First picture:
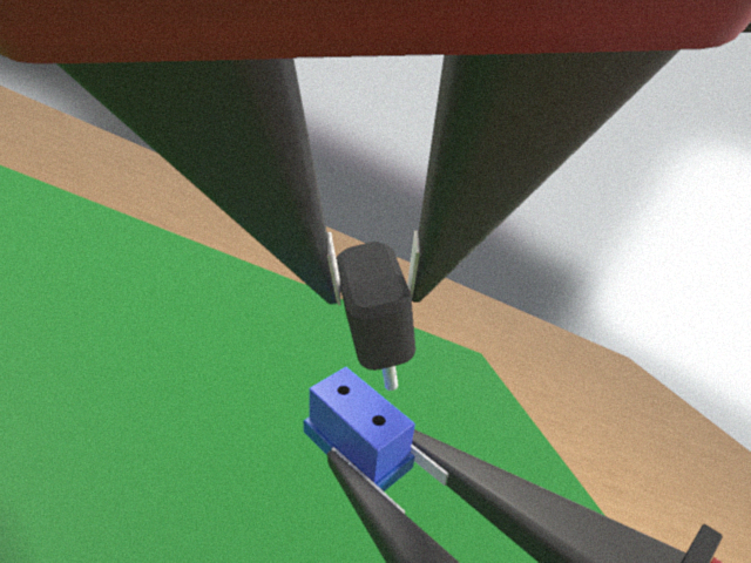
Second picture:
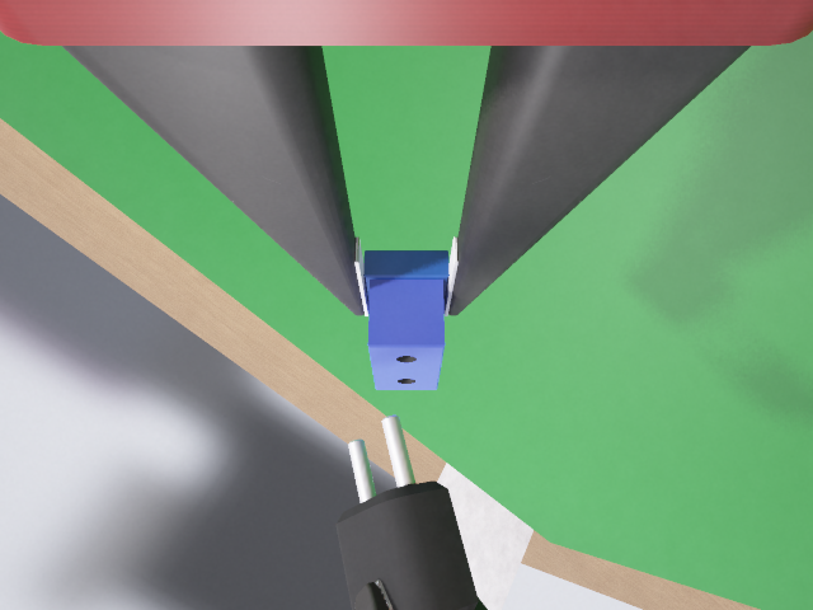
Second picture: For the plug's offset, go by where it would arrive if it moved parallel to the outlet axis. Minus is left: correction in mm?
8.7 mm
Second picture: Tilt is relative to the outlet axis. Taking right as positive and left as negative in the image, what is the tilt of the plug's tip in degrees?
-14.3°
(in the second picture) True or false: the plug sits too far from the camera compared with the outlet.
False
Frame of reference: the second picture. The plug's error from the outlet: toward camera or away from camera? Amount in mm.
Toward camera, 1.6 mm.
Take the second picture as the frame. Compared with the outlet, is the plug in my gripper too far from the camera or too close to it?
It's too close to the camera.
